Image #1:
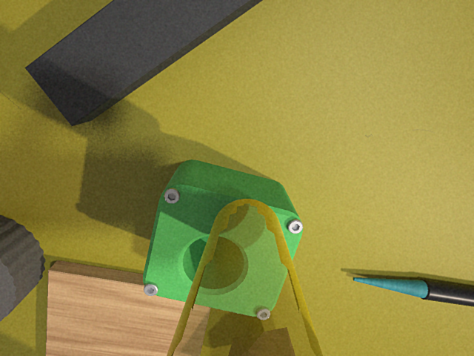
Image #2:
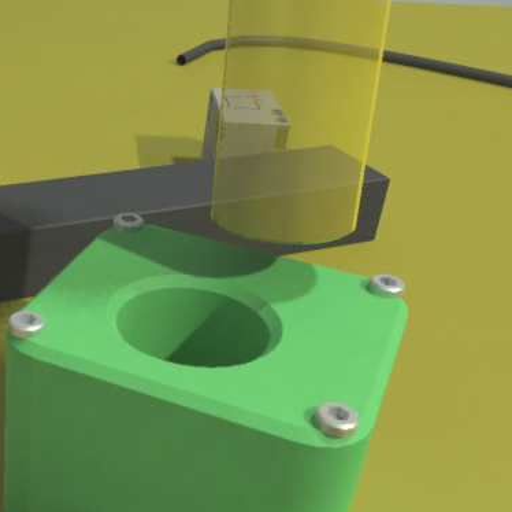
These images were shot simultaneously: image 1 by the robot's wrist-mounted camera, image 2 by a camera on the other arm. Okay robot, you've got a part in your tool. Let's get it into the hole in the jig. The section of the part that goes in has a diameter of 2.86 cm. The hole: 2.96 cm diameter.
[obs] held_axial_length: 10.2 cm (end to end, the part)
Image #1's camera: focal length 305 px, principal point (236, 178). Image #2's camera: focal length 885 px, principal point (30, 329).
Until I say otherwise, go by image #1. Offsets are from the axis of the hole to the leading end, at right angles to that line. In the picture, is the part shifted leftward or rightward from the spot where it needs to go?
It's shifted rightward.

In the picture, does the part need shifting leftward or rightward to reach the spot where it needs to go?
It needs shifting leftward.
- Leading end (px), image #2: (281, 223)
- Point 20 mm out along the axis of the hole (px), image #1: (210, 293)
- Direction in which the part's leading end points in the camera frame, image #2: [0.00, 0.91, 0.41]

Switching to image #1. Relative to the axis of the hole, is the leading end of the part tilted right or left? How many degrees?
3° right

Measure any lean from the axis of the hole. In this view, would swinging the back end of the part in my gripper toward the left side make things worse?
Yes
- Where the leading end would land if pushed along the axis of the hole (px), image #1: (245, 220)

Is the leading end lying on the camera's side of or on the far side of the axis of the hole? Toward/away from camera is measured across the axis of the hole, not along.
Camera's side

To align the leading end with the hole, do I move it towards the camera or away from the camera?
Away
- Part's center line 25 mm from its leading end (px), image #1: (246, 256)
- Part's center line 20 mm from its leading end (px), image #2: (293, 125)
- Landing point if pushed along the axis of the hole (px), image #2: (272, 269)
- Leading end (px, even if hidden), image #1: (246, 231)

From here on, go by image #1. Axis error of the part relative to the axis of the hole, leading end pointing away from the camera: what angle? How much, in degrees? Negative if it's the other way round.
8
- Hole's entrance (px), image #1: (213, 265)
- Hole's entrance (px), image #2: (193, 317)

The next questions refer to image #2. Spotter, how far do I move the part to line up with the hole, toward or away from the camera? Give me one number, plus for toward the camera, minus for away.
+24 mm

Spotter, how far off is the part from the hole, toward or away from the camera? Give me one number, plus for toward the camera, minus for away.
-24 mm
